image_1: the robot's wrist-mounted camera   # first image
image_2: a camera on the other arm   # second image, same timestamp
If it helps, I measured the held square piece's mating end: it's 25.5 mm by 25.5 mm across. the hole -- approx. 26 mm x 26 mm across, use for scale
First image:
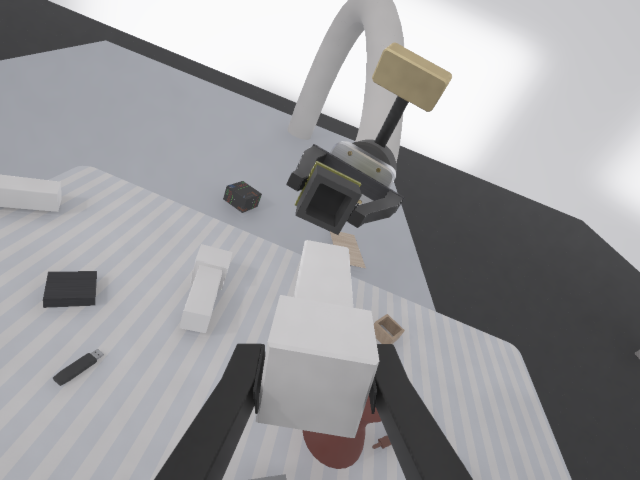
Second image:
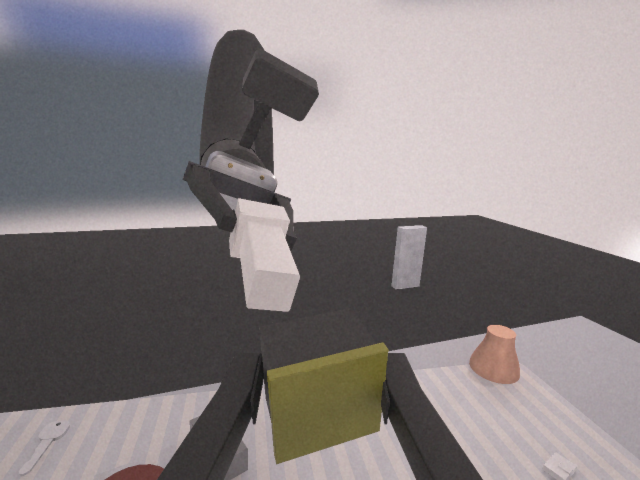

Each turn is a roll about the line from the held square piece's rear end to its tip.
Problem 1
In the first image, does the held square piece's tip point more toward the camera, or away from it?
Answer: Away
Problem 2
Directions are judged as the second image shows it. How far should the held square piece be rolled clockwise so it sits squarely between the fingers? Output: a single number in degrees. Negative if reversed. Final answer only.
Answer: 10
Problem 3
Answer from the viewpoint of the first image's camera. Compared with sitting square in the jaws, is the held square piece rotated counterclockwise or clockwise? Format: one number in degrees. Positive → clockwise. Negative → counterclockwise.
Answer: 10
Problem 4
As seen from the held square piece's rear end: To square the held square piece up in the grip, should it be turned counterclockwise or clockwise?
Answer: Counterclockwise
